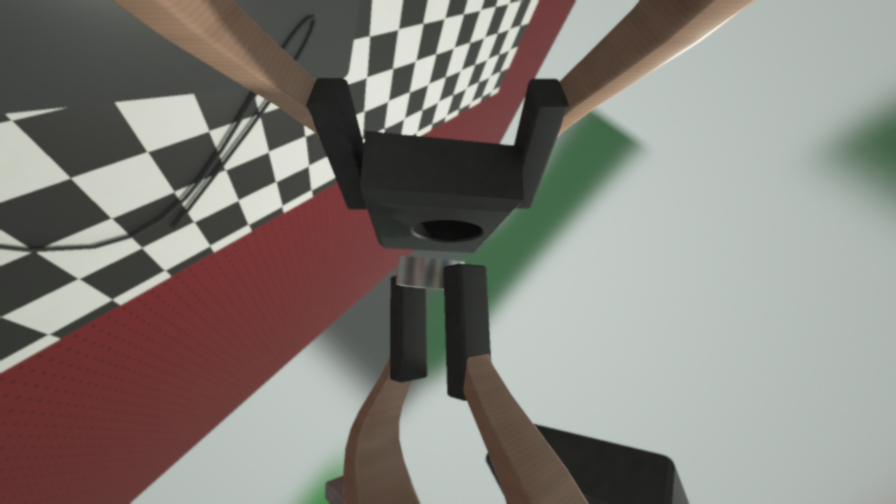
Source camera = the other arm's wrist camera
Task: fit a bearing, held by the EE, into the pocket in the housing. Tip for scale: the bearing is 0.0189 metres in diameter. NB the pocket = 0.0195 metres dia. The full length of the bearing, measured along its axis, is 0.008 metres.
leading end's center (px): [431, 259]
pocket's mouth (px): [447, 232]
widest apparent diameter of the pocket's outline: 69 px
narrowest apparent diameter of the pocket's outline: 21 px
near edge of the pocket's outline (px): [448, 220]
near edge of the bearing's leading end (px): [430, 258]
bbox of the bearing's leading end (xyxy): [398, 256, 464, 262]
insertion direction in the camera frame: [0.02, -0.97, 0.24]
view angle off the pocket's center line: 72.4 degrees
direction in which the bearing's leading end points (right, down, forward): [0.09, -0.99, 0.07]
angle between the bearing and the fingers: 9.7 degrees
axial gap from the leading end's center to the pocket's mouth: 7 mm
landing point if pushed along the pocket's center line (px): [432, 235]
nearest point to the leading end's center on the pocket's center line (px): [446, 257]
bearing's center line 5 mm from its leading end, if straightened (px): [431, 276]
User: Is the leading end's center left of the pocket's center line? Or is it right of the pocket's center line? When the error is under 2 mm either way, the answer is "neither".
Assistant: left
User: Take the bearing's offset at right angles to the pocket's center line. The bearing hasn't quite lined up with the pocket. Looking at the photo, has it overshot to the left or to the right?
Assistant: It has overshot to the left.
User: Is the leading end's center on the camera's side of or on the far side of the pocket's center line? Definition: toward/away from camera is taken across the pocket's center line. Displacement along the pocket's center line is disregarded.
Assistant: far side
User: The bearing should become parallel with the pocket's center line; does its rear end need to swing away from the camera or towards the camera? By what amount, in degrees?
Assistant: 10.0 degrees towards
